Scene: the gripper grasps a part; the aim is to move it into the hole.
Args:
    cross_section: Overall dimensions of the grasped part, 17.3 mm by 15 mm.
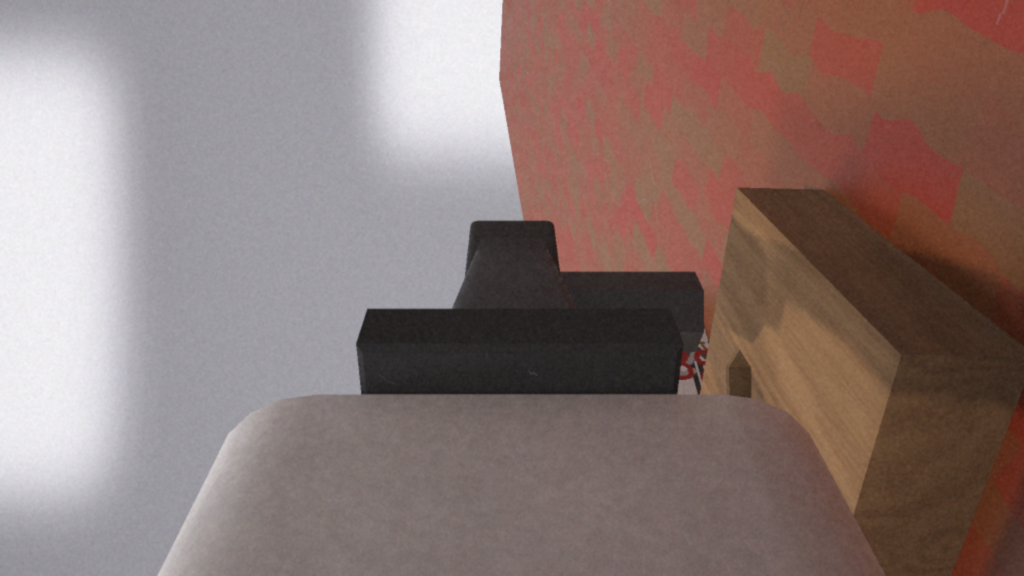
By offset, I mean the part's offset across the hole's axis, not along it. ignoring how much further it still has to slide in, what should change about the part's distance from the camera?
make it farther
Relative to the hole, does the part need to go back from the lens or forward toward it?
Back from the lens, 16.7 mm.
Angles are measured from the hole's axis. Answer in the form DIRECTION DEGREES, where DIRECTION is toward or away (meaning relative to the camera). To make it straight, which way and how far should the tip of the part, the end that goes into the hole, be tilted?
away 4
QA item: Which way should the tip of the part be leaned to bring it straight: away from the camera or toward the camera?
The tip should be leaned 4° away from the camera.
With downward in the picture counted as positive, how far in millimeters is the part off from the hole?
-16.7 mm
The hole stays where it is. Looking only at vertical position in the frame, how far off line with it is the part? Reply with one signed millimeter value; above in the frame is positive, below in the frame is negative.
+16.7 mm
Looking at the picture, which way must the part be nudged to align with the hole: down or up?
Down
